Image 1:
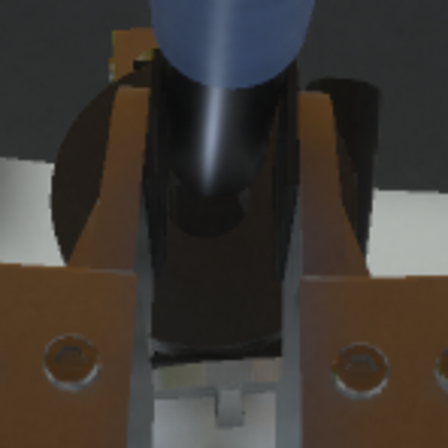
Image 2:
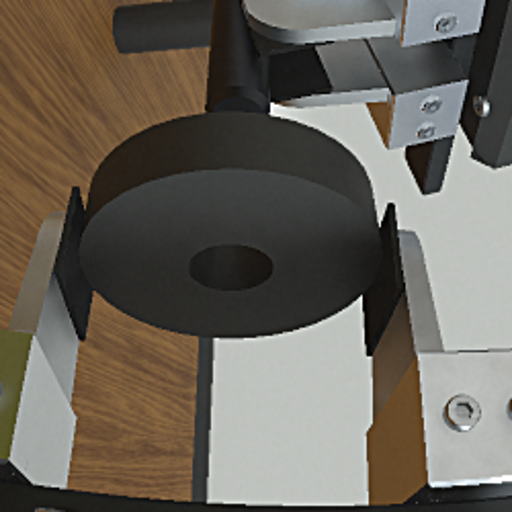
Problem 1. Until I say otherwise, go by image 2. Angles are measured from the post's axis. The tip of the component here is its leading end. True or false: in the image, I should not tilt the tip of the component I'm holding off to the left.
True
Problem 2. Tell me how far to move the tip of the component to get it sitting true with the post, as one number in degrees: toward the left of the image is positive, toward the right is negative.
-2°
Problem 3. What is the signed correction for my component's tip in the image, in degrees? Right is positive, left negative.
2°
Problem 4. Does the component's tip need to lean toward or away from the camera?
It needs to lean toward the camera.
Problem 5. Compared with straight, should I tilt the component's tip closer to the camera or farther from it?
Closer to the camera.
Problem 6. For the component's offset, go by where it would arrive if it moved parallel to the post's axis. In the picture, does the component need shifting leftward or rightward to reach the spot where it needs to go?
It needs shifting rightward.
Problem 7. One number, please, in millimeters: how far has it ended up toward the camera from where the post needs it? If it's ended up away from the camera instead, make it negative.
+0.9 mm
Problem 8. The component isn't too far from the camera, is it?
No, it isn't.
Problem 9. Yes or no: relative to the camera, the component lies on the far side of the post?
No
